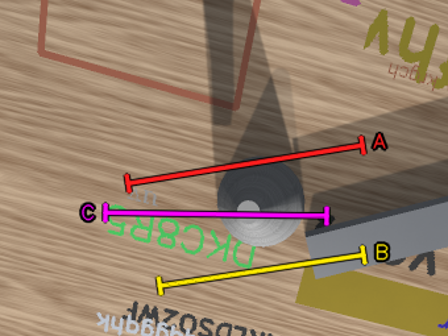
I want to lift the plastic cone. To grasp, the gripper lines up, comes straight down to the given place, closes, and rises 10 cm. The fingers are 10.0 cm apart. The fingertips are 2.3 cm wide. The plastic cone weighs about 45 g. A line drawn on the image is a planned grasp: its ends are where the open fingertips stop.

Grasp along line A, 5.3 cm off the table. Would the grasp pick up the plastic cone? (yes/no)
no
